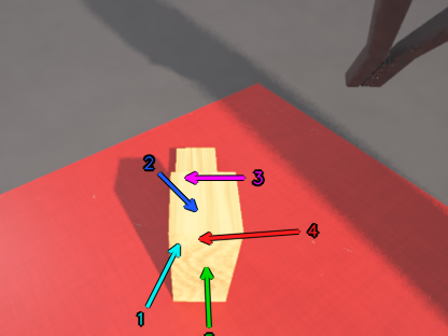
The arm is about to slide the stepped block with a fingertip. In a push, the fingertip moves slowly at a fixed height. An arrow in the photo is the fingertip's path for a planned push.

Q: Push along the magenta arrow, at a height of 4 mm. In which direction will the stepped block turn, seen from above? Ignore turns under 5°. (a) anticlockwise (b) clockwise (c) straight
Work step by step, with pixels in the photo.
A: The push goes from (243, 177) to (187, 177).
In the photo, it goes mostly left.
The center of mass is at (199, 227). Projected to the push's height, it's at (198, 247).
The push's line passes above the center of mass.
Pushing left, above the center of mass, turns it counterclockwise.
Answer: a
